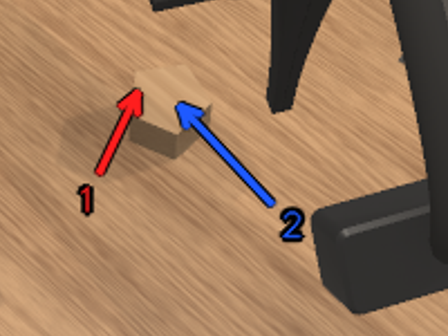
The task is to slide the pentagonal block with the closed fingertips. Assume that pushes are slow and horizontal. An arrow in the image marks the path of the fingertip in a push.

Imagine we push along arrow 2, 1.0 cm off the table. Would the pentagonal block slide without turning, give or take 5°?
No.
